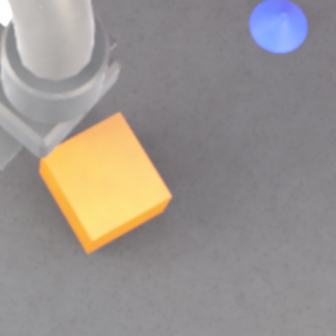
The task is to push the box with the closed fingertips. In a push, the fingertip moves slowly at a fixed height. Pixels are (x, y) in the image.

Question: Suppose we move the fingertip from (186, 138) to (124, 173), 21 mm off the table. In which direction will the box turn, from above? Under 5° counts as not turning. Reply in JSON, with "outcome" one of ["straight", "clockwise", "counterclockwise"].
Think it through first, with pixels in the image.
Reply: In the image, it goes mostly left.
The center of mass is at (103, 184).
The push's line passes through the center of mass.
Pushing left, through the center of mass, slides it with almost no turn.
Answer: {"outcome": "straight"}
